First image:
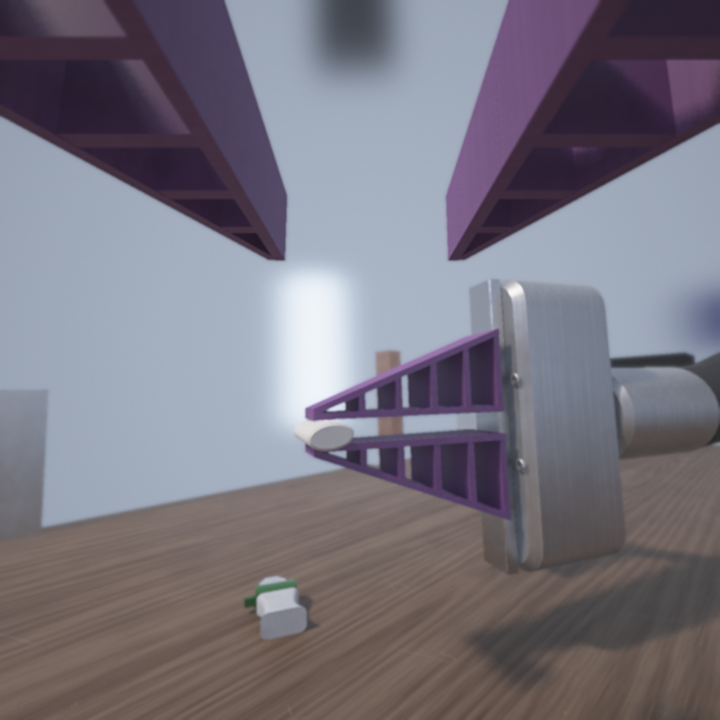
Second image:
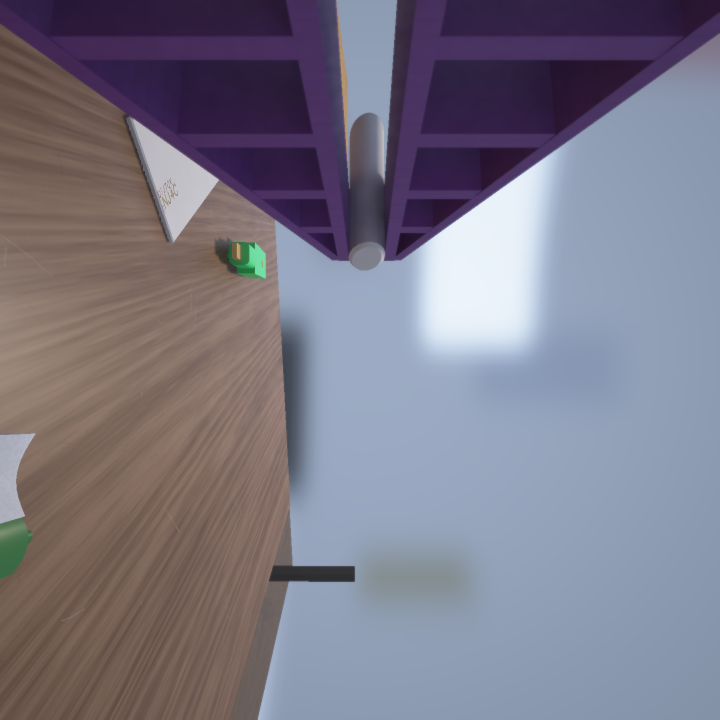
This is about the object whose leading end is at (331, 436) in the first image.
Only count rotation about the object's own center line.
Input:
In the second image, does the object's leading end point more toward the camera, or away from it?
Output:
Away

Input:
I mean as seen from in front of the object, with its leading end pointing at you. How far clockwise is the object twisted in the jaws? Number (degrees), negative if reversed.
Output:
-7.0

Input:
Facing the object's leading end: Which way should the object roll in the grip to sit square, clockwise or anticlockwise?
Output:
Clockwise

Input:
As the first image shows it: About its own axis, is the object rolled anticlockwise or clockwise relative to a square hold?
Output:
Anticlockwise

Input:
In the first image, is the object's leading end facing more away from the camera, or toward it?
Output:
Toward
